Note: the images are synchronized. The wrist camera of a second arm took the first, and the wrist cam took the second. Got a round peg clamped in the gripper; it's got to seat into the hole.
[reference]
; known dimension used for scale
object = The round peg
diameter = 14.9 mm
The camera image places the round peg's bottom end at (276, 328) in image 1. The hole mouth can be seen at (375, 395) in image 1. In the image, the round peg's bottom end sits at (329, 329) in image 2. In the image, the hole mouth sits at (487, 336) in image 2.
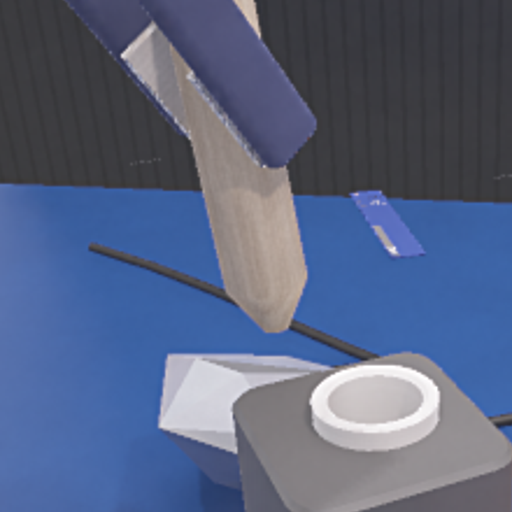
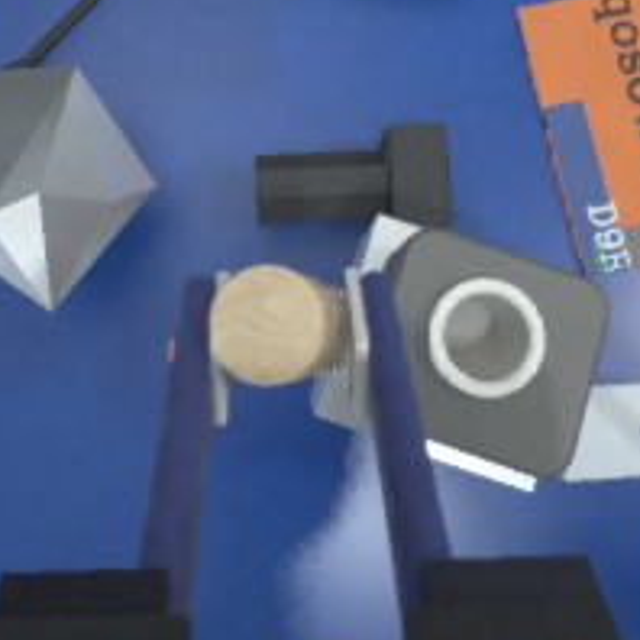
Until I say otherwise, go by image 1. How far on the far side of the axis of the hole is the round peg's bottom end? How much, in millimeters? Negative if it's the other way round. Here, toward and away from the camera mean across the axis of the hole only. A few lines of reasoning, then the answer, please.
Leading end at (276, 328), hole at (375, 395)
Gap along the axis ≈ 1.3 mm
Pushed straight in, it lands at (277, 334)
Its miss has a component of 67.4 px away from the camera
Scale that way ≈ 2.76 px/mm
Offset = 67.4 / 2.76 = 24.4 mm
Final answer: 24.4
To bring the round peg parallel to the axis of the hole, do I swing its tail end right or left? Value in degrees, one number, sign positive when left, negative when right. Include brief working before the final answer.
Leading end at (276, 328)
30 mm back along its center line: (242, 169)
If it were straight, that would be at (260, 173)
The difference has a component of 18.9 px left
At about 5.91 px/mm, that's 18.9 / 5.91 = 3.2 mm
Its tail end leans asin(3.2 / 30) = 6° that way, so its leading end points right
Final answer: -6
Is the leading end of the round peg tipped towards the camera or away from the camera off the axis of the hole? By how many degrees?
8 degrees towards
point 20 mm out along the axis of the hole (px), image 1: (370, 288)
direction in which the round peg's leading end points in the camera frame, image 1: [0.11, 0.91, 0.39]
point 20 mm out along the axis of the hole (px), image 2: (511, 335)
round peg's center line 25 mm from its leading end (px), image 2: (308, 328)
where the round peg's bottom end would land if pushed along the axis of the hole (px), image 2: (329, 329)
